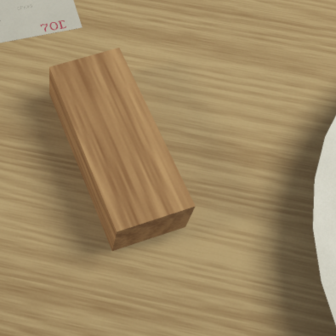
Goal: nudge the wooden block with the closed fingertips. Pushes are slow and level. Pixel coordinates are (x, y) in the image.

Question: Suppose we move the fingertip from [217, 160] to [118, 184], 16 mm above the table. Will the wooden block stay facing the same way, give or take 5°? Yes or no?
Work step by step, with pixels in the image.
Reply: In the image, it goes mostly left.
The center of mass is at [115, 145]. Projected to the push's height, it's at [116, 141].
The push's line passes below the center of mass.
Pushing left, below the center of mass, turns it clockwise.
Answer: No
